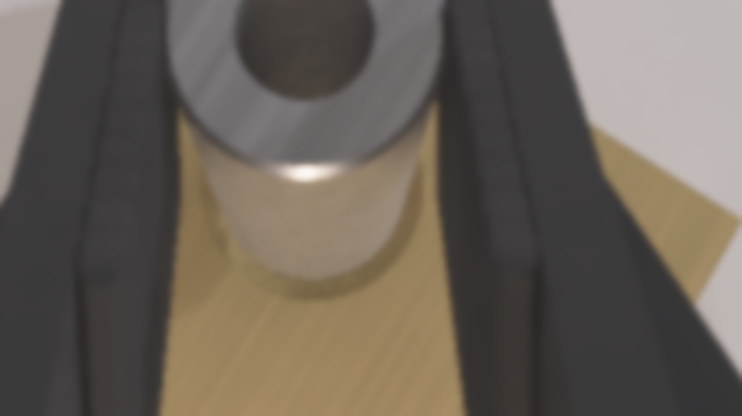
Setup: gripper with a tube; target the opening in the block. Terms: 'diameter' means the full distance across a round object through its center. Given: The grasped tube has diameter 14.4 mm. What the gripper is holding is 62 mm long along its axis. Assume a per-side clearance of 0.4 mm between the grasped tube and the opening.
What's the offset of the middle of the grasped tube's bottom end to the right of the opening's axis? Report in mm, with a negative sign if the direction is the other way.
0.0
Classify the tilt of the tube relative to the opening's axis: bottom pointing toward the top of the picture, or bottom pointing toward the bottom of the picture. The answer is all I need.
down
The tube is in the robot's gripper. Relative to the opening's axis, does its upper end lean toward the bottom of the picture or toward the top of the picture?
up
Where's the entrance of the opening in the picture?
(311, 185)
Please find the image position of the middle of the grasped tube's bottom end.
(311, 183)
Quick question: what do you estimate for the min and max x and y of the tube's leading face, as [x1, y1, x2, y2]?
[219, 90, 404, 278]
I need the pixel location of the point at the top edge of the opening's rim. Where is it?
(311, 91)
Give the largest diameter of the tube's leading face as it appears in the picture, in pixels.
189 px
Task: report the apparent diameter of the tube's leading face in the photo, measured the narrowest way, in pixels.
185 px
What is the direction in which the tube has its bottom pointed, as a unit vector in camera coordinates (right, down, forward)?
[0.01, 0.34, 0.94]
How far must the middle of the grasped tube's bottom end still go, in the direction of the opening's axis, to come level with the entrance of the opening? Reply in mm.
Unclear when looking along the axis: about 6 to 25 mm. A look from the side would help.
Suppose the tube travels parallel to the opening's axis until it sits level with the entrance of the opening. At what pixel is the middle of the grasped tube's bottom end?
(311, 188)
